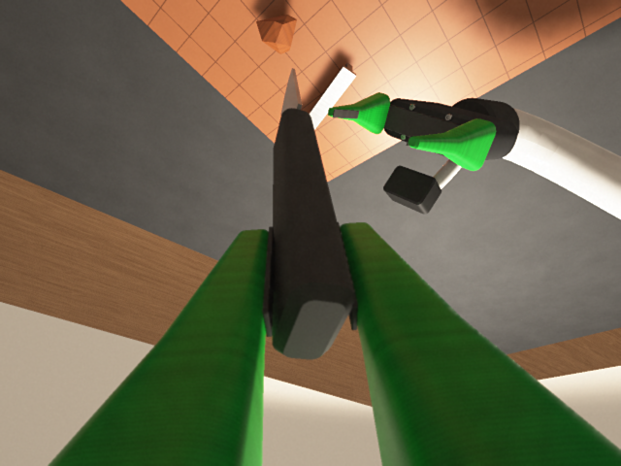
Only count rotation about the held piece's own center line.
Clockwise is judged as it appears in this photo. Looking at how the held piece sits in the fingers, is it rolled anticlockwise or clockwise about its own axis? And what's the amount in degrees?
19° clockwise
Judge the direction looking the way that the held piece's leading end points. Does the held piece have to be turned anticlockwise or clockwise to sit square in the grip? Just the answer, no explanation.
anticlockwise
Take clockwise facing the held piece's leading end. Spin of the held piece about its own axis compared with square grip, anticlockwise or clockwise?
anticlockwise
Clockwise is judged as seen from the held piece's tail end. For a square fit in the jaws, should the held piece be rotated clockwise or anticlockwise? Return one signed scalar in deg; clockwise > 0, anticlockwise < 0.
-19
